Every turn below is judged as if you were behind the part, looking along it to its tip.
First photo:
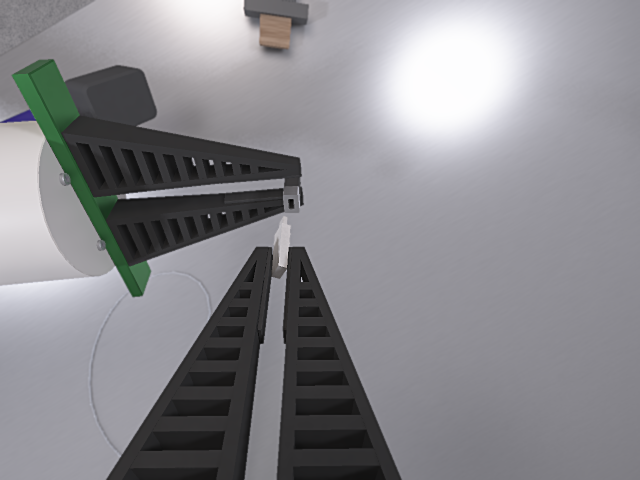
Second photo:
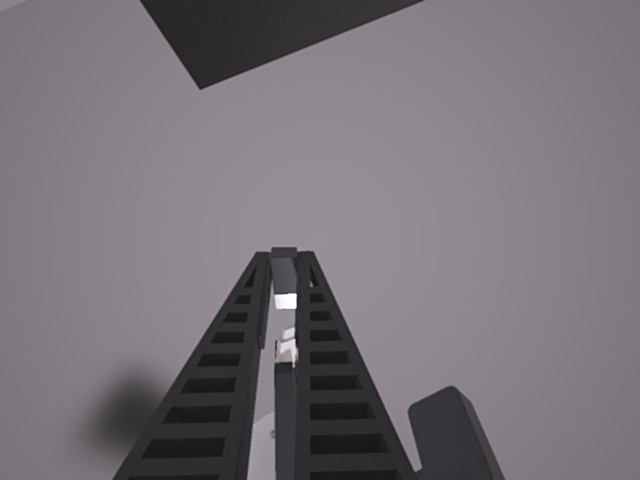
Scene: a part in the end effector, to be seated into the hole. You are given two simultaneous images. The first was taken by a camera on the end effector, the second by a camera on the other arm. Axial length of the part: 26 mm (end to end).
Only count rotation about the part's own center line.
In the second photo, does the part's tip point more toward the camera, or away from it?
toward
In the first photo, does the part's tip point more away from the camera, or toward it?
away
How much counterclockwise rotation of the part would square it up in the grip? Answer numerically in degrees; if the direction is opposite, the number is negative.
26
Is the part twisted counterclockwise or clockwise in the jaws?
clockwise
